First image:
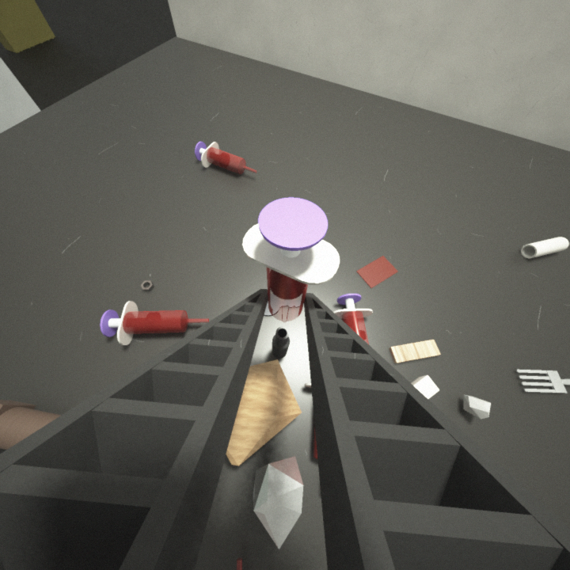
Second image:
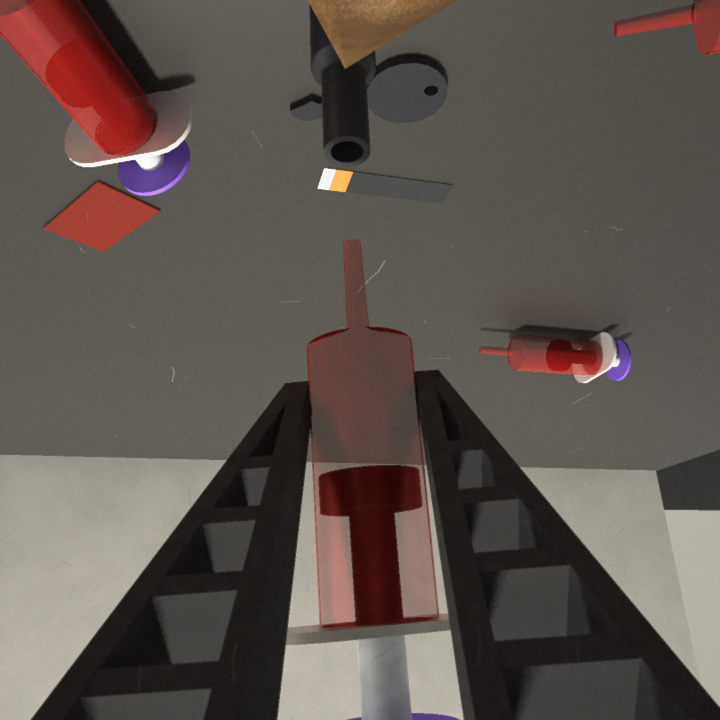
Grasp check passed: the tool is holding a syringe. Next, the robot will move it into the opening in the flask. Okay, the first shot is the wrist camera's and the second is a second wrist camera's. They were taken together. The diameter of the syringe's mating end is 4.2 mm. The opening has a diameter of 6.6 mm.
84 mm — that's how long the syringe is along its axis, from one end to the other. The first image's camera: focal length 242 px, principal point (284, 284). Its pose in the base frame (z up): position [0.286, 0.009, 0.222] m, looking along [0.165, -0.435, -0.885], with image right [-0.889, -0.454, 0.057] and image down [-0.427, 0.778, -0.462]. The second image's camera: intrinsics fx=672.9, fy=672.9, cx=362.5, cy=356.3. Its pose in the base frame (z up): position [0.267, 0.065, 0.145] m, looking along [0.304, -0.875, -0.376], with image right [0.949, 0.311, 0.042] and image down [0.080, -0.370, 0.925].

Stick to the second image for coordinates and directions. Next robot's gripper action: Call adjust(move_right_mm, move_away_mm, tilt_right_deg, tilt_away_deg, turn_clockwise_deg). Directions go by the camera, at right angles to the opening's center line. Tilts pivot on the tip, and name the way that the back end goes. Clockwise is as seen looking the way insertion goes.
adjust(-0.2, -2.5, -2, -3, 0)
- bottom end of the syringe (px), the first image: (284, 320)
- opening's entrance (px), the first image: (282, 332)
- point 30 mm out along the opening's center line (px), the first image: (284, 318)
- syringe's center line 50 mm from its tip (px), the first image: (288, 277)
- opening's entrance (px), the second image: (346, 152)
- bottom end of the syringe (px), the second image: (351, 243)
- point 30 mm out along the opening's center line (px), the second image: (352, 285)
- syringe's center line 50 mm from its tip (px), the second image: (371, 507)
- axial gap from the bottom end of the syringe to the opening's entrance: 19.6 mm
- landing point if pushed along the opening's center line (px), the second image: (348, 160)
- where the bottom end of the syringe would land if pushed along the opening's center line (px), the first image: (282, 329)
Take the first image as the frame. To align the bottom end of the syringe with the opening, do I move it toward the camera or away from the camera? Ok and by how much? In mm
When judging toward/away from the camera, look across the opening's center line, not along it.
toward, 2.5 mm
